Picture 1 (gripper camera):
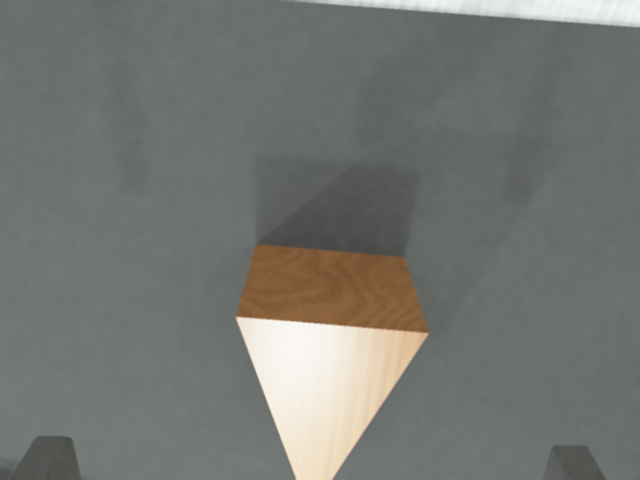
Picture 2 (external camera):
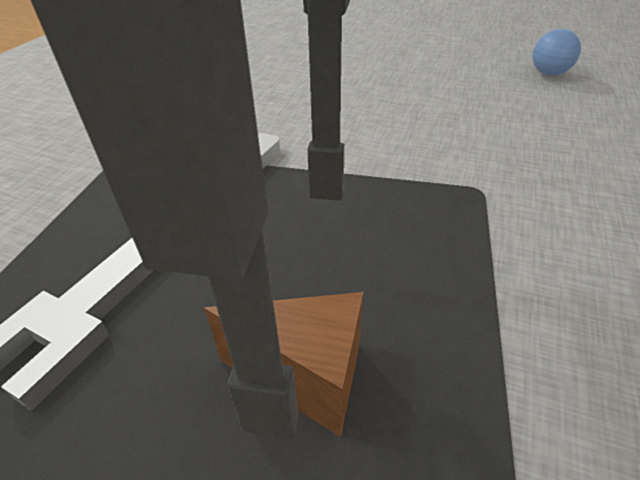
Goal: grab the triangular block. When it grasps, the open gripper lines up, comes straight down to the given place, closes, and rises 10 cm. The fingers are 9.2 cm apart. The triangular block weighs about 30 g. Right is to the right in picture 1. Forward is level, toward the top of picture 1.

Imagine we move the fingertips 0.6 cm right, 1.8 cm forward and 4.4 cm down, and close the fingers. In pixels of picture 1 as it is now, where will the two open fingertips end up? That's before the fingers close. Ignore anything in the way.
[159, 276] and [515, 283]

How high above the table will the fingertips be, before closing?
1.7 cm

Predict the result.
It's held firmly, and lifts cleanly.
